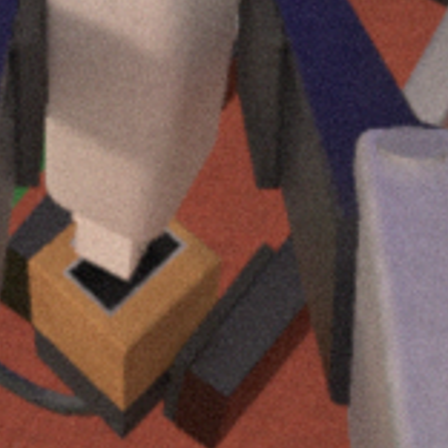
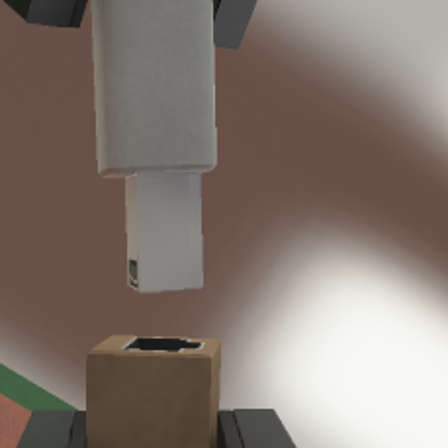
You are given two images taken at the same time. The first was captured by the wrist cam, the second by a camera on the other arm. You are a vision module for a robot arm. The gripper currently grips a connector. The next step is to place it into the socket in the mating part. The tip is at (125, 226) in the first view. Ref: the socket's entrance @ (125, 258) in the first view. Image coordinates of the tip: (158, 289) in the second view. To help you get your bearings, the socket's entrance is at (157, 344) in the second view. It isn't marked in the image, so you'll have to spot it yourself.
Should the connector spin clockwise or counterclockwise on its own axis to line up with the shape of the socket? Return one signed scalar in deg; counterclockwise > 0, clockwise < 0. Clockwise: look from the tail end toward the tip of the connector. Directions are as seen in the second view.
-16

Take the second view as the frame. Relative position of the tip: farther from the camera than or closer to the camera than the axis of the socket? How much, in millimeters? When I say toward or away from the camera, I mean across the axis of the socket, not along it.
closer, 0.1 mm
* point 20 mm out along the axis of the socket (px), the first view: (126, 166)
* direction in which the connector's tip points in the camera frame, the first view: [-0.03, 0.66, 0.75]
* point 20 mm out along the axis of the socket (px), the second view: (160, 192)
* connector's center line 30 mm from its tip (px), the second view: (151, 55)
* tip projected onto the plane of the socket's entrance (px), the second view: (157, 344)
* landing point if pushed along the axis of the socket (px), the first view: (125, 258)
